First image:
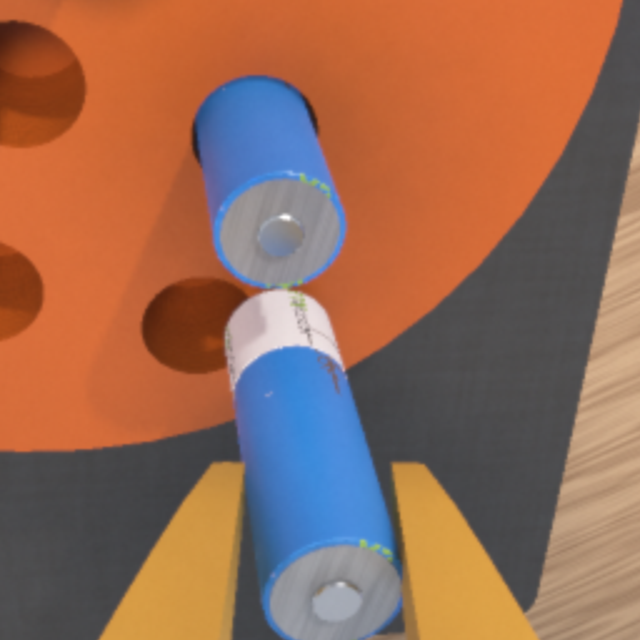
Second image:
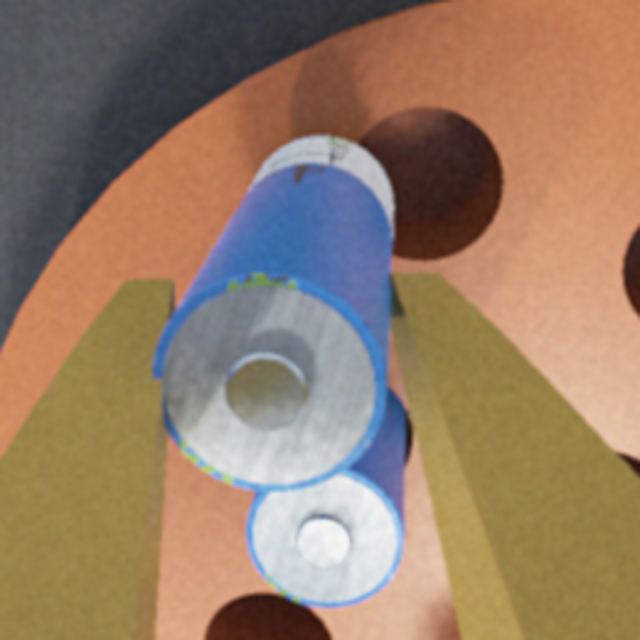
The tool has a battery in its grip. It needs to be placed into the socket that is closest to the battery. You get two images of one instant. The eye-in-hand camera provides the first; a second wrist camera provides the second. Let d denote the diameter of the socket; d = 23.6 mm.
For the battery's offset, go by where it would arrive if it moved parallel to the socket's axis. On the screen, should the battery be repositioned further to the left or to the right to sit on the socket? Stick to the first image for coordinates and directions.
It should be repositioned further to the left.
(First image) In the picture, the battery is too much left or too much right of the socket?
Too much right
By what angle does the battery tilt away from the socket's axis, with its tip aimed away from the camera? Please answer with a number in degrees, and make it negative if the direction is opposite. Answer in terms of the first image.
3
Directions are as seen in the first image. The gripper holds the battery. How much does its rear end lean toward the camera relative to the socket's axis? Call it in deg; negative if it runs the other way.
3
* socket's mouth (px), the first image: (200, 326)
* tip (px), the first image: (278, 335)
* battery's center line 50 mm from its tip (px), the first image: (315, 503)
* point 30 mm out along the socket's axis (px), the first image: (211, 421)
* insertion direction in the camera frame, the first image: [-0.15, -0.51, 0.85]
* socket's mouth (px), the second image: (423, 185)
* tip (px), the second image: (320, 207)
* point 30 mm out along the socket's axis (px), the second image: (426, 223)
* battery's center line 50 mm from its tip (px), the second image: (288, 315)
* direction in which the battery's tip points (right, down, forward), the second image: [0.17, -0.33, 0.93]
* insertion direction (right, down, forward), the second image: [0.18, -0.28, 0.94]
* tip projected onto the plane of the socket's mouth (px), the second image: (324, 197)
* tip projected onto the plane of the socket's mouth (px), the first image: (273, 312)
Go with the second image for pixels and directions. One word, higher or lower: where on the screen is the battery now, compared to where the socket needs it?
lower
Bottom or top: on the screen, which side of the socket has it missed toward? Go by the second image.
bottom
